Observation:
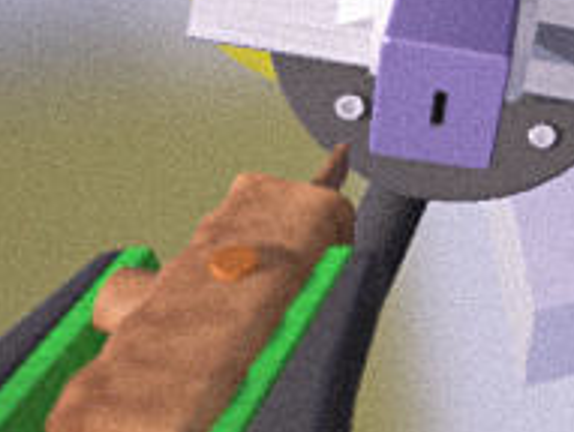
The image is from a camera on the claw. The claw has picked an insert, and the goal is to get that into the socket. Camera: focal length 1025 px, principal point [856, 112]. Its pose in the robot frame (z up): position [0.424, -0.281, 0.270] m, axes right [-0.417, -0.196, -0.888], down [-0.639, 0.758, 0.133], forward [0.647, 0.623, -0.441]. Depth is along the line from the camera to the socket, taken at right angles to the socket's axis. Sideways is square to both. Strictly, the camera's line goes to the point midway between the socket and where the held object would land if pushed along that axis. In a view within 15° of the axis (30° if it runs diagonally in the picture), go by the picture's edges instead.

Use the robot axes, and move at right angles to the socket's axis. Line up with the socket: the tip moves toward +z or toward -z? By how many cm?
-z, 0.8 cm
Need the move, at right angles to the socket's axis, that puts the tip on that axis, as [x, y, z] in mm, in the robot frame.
[-2.1, 0.7, -7.7]
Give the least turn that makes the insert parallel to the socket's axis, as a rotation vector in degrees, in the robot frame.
[-1, -11, -5]
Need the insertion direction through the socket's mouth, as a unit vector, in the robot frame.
[0.96, 0.00, -0.27]
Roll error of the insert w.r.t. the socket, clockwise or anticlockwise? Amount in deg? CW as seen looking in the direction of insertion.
anticlockwise, 2°
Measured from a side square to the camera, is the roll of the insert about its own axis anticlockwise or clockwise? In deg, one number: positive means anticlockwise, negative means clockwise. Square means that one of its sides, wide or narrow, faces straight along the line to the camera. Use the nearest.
22
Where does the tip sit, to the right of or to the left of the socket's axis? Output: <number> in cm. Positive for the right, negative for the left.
-0.8
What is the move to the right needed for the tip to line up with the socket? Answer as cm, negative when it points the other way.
0.8
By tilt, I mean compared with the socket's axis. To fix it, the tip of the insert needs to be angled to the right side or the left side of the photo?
It needs to be angled to the left side.
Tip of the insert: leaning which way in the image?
Right
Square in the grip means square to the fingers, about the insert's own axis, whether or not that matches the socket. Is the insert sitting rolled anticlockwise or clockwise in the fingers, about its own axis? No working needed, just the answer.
clockwise
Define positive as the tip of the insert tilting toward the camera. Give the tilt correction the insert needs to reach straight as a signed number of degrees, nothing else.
3
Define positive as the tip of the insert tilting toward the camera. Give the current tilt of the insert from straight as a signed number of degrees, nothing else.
-3
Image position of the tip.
[343, 160]
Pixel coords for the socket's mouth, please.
[438, 109]
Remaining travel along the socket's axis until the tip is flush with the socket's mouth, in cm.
1.0 cm
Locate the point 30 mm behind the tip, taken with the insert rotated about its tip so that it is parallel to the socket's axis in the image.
[268, 409]
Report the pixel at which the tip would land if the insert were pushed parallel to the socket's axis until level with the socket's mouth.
[361, 101]
